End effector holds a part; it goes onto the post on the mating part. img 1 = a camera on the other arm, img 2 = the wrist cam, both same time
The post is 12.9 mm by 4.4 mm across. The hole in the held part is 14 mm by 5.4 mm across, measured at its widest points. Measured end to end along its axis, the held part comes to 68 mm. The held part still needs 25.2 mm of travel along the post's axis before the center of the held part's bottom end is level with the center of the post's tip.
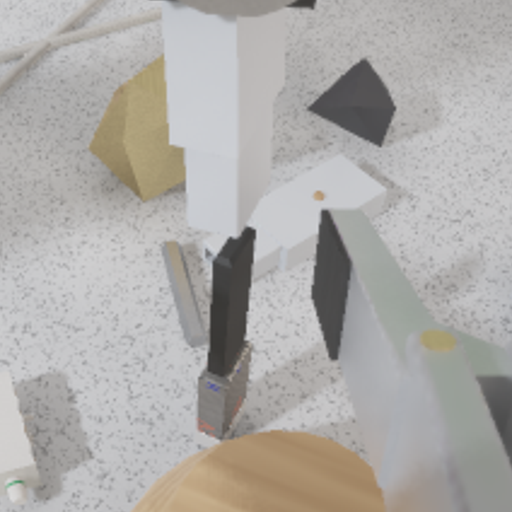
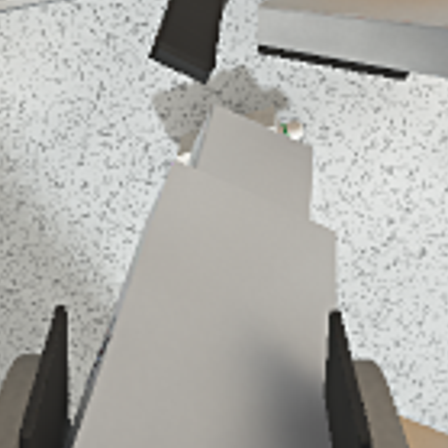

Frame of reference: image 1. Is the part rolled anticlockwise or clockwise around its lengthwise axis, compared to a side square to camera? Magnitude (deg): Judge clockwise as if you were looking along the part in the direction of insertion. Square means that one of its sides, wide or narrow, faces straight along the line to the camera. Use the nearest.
21° clockwise
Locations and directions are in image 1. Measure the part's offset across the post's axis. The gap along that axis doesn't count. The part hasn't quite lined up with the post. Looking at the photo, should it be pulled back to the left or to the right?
It should be pulled back to the right.
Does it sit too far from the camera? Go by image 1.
No.
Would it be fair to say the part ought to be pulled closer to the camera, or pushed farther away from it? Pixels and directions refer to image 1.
pushed
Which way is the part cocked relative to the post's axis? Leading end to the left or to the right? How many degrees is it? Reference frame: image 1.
3° right
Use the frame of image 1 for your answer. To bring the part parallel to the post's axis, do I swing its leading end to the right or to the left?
left
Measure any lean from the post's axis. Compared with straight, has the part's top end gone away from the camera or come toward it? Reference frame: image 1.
Away
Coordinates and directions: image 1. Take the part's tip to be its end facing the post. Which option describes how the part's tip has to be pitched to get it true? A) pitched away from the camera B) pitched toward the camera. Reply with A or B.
A
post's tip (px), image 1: (235, 241)
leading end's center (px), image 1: (230, 202)
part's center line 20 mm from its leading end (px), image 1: (230, 107)
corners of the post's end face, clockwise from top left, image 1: (241, 223), (250, 227), (229, 259), (219, 255)
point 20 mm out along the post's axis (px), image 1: (240, 171)
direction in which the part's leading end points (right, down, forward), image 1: [0.05, 0.79, 0.61]
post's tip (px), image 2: (180, 65)
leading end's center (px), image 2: (252, 147)
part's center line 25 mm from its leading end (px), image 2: (233, 255)
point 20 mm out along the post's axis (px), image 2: (168, 114)
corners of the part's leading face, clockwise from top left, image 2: (213, 101), (315, 147), (291, 191), (192, 147)
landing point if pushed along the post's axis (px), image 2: (254, 78)
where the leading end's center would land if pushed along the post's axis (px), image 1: (224, 293)
